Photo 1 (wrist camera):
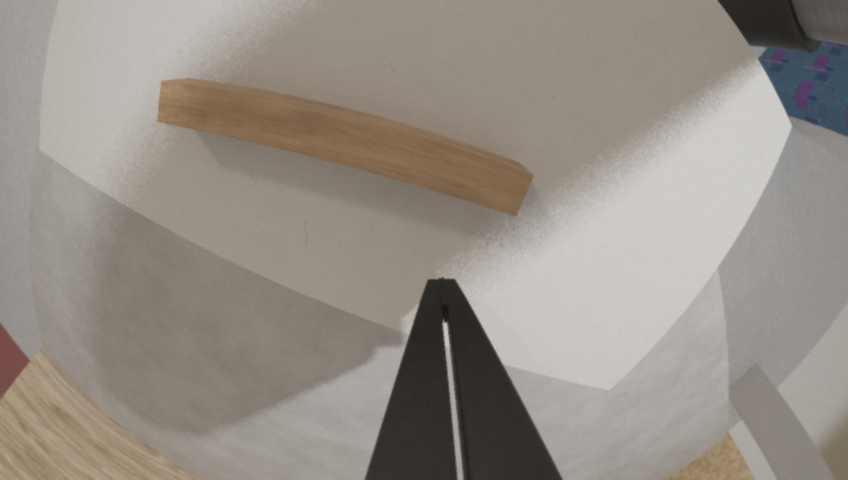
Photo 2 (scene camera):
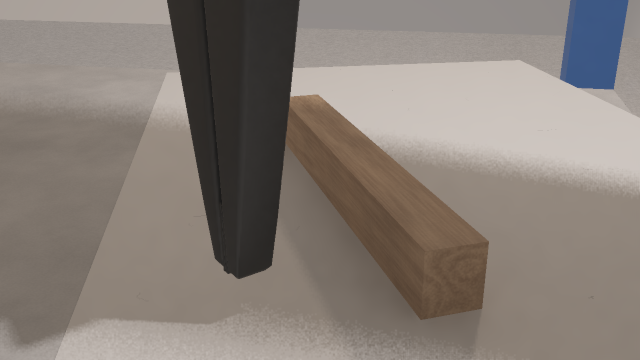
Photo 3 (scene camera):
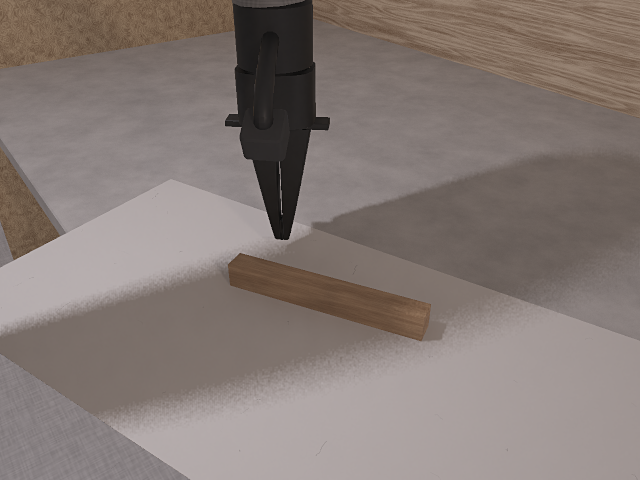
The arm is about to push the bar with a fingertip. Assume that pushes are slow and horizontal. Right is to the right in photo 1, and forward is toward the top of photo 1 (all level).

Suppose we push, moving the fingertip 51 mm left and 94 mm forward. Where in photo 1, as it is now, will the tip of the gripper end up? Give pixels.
(328, 106)

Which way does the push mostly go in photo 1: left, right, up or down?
up

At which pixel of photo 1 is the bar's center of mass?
(329, 130)

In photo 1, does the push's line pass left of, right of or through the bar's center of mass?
Right of it

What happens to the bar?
It slides, and turns counterclockwise by about 20° (seen from above).
